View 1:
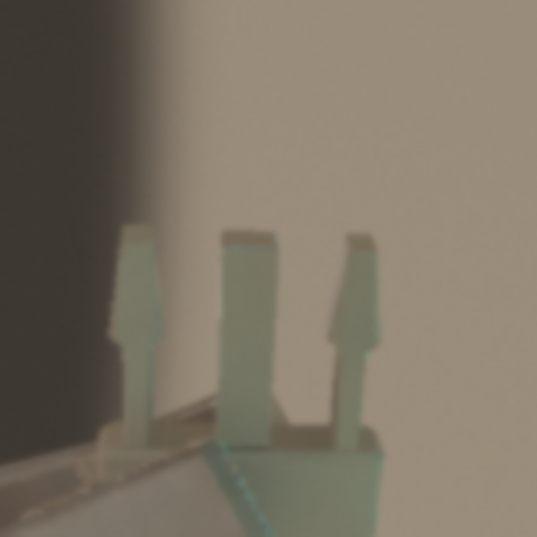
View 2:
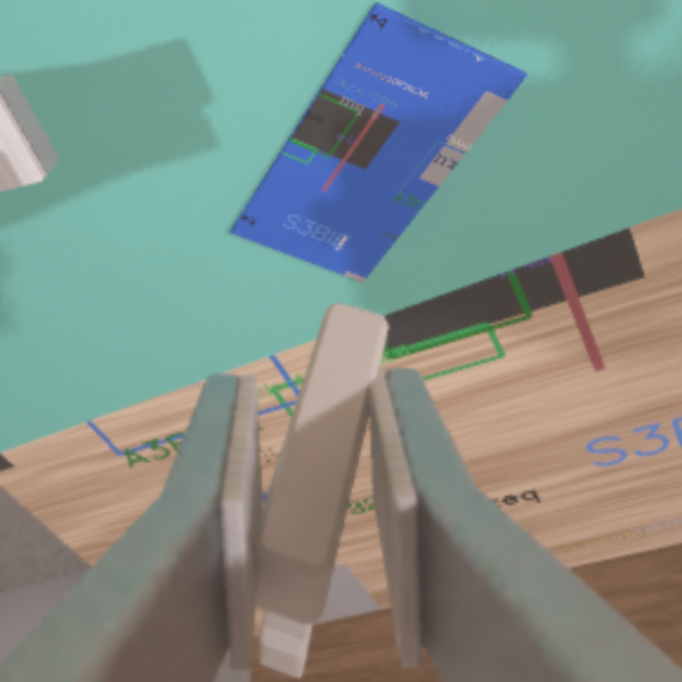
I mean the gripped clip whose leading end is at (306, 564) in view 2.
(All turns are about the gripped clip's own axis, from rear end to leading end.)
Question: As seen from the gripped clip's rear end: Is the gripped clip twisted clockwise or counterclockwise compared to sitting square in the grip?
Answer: clockwise
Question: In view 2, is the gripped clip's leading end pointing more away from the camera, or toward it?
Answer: away
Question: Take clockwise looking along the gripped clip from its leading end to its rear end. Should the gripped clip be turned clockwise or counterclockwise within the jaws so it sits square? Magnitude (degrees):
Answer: 17° clockwise
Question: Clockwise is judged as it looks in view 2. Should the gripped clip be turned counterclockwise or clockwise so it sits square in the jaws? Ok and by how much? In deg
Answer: 17° counterclockwise
